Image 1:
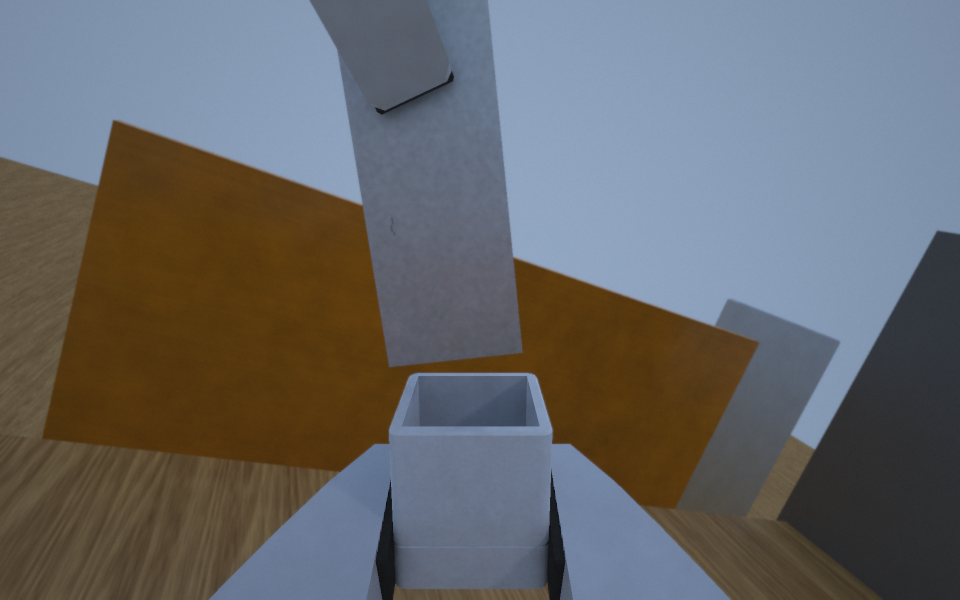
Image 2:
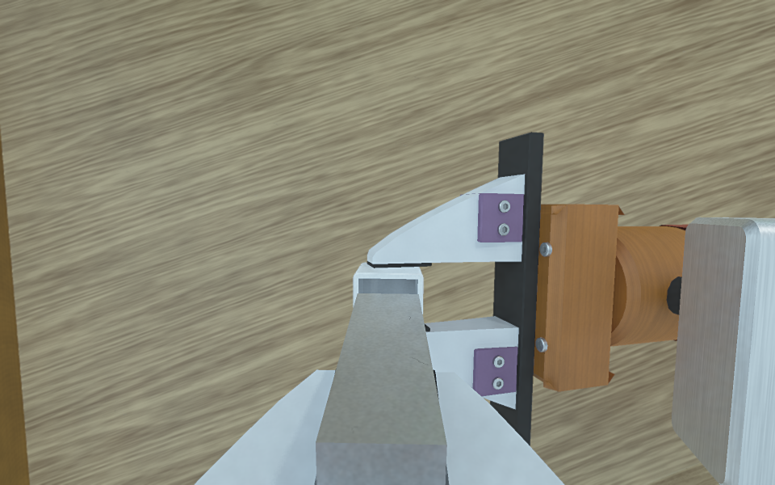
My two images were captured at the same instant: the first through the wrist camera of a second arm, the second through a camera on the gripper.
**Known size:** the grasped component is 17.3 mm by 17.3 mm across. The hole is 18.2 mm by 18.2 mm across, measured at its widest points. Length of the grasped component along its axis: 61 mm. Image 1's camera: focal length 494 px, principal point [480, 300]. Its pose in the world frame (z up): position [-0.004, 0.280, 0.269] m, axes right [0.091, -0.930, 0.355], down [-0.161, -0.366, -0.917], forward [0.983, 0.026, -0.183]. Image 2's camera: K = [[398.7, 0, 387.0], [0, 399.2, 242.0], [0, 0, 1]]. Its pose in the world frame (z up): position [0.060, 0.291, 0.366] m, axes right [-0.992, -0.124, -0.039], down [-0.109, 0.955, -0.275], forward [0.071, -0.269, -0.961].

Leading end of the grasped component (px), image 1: [458, 339]
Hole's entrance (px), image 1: [471, 398]
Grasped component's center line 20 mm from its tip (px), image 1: [440, 200]
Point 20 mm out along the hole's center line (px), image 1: [471, 266]
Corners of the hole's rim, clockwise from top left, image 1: [418, 375], [526, 375], [539, 426], [401, 426]
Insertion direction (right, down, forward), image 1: [0.00, 0.98, 0.22]
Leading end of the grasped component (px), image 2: [387, 322]
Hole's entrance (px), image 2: [387, 308]
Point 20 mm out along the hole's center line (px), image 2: [386, 327]
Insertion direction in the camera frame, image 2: [0.02, -0.08, 1.00]
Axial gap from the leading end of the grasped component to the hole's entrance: 0.92 cm
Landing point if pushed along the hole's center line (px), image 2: [388, 314]
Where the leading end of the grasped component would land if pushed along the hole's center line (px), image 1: [459, 398]
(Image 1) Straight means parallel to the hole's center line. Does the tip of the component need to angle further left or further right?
Further left
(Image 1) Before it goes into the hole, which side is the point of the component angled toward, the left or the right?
It's angled toward the right.
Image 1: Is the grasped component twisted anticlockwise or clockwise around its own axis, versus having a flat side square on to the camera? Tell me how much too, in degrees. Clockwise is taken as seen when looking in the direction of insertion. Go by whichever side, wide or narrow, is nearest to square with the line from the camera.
5° clockwise
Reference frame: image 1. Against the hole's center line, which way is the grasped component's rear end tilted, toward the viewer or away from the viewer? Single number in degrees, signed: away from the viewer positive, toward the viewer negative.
0
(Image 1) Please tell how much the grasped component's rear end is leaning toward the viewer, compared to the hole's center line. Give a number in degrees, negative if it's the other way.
0
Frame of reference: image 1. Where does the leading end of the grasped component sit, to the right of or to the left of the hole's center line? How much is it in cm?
0.19 cm left
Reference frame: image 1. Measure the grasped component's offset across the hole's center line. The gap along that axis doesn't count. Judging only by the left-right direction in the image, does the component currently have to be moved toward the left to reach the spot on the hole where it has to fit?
No
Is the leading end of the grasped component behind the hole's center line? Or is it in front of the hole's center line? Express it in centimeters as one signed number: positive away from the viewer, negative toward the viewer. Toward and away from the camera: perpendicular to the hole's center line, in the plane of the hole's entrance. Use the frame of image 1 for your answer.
-0.01
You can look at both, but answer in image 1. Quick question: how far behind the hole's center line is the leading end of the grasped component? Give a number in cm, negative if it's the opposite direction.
-0.01
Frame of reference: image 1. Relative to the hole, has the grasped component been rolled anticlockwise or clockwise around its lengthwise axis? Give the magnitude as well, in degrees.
0°
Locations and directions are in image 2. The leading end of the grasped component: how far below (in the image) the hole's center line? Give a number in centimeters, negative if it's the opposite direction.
0.19
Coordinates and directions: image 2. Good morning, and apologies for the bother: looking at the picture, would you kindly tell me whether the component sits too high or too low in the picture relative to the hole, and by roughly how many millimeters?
Too low, by 1.9 mm
